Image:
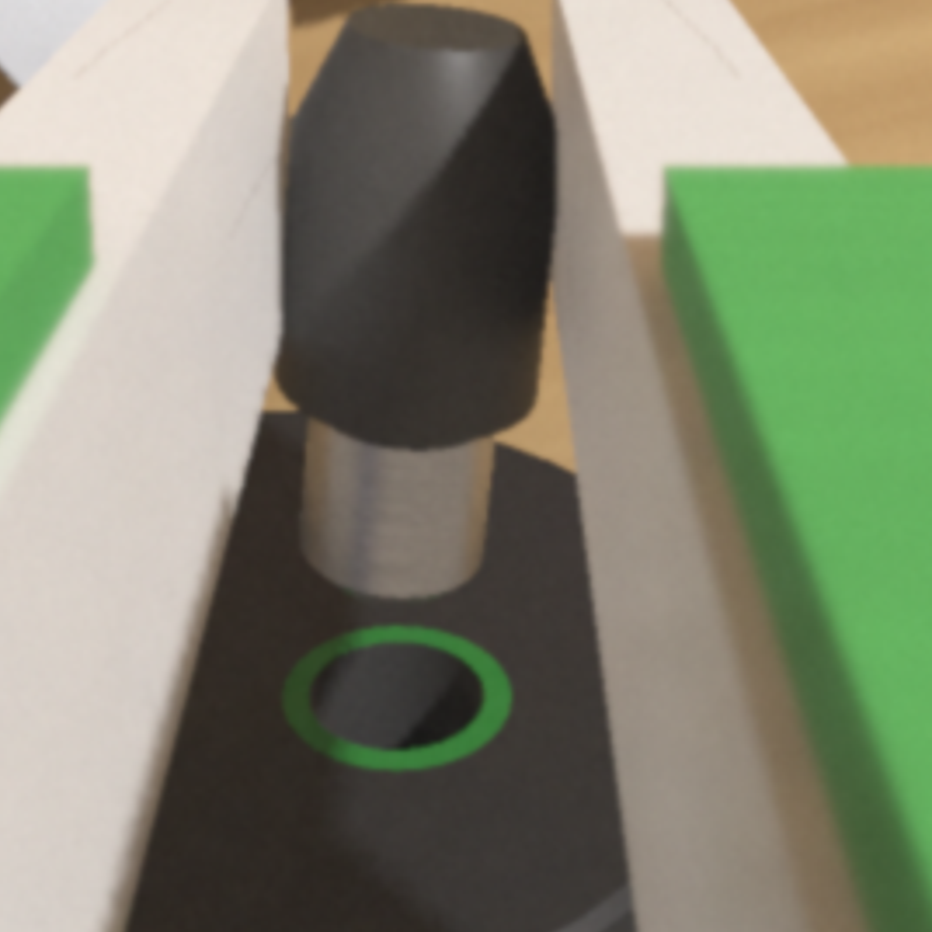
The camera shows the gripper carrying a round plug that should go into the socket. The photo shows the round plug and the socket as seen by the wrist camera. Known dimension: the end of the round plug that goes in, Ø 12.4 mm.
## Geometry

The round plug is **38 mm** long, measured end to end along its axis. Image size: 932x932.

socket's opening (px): [396, 693]
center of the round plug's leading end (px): [389, 567]
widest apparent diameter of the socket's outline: 176 px
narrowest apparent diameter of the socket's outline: 109 px
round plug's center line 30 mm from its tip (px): [426, 147]
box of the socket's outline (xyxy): [308, 641, 484, 751]
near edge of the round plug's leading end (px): [389, 605]
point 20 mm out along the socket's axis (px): [392, 439]
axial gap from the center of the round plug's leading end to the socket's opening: 1.4 cm
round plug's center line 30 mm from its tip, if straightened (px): [381, 142]
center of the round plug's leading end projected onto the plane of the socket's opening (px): [392, 746]
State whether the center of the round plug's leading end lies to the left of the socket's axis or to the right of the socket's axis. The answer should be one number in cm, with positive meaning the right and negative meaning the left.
0.0
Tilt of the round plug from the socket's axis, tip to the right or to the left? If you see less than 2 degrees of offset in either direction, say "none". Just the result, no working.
left
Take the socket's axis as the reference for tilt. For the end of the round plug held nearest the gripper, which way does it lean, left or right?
right
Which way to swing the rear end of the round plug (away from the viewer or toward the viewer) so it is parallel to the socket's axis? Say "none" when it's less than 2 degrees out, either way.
none
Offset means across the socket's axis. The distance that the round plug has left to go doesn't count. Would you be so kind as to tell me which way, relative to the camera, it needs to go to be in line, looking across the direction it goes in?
Away from the camera
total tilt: 6 degrees
